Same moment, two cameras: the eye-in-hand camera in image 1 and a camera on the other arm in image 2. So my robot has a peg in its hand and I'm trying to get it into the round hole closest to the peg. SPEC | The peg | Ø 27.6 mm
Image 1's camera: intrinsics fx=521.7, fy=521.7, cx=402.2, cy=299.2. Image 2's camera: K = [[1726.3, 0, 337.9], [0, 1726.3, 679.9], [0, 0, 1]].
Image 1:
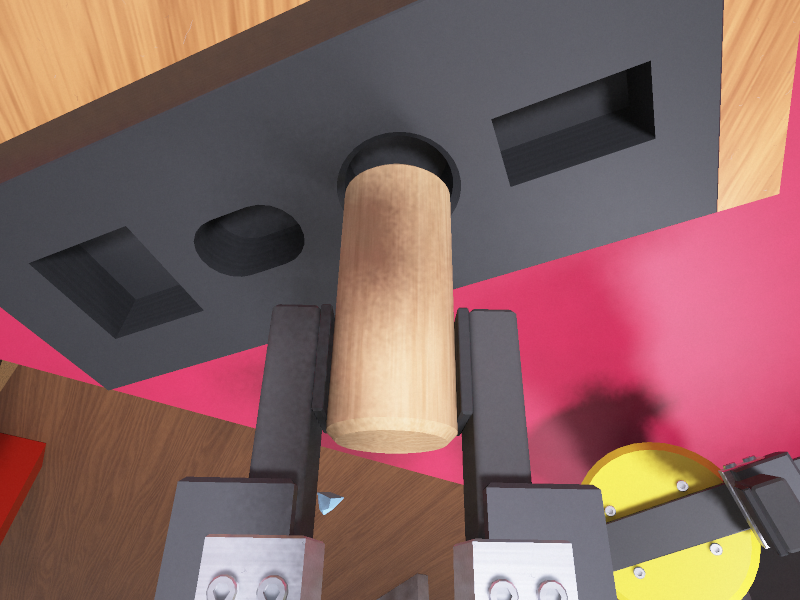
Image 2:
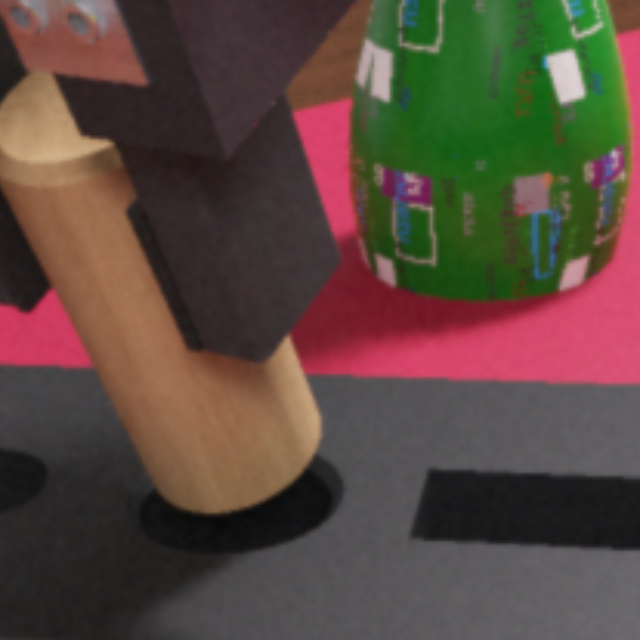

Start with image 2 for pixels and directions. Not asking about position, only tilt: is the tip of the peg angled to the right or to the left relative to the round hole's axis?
right
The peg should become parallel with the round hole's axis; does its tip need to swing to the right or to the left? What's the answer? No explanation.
left
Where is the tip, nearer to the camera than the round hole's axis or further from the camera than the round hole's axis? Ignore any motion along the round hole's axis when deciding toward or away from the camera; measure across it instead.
further
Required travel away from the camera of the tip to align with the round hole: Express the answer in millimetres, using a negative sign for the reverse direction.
-2.3
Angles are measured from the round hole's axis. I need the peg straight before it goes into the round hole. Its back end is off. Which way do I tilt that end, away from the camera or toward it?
Away from the camera.
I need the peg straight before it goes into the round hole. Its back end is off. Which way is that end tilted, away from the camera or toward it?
Toward the camera.
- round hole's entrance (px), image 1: (399, 190)
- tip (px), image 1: (397, 194)
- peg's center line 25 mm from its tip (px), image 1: (395, 276)
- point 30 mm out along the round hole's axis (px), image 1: (400, 258)
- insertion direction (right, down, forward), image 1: [-0.02, -0.69, 0.73]
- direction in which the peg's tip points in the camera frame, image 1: [0.02, -0.89, 0.45]
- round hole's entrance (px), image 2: (234, 494)
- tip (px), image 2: (238, 453)
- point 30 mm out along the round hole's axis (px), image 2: (215, 316)
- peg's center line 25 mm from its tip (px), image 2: (185, 334)
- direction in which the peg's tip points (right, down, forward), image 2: [0.26, 0.58, 0.77]
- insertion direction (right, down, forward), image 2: [0.06, 0.80, 0.60]
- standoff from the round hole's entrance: 5.9 mm
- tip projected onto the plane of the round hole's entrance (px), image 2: (241, 486)
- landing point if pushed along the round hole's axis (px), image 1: (397, 182)
